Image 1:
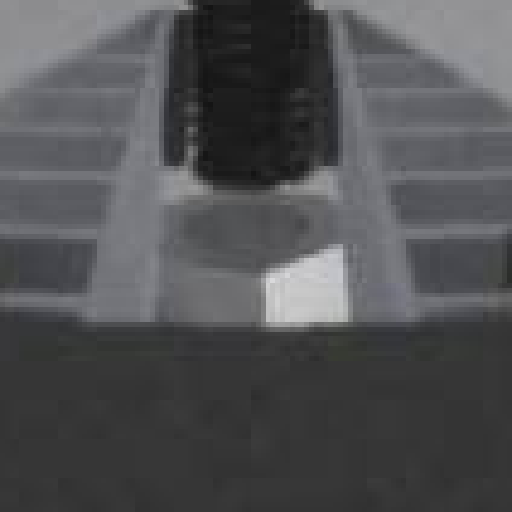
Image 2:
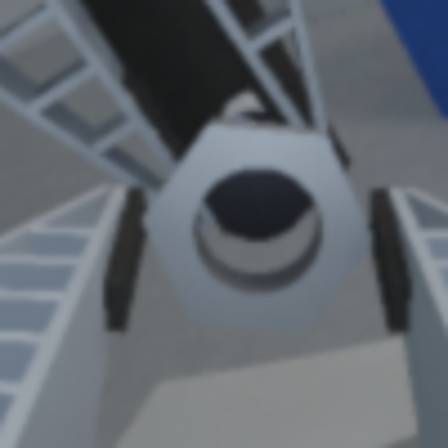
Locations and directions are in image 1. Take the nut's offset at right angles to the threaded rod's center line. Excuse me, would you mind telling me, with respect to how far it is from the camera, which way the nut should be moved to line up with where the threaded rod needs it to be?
Nearer the camera
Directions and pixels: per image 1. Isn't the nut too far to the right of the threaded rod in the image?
No
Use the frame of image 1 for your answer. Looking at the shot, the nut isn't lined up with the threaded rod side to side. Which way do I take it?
Right
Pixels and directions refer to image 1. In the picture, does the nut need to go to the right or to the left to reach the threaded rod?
It needs to go to the right.
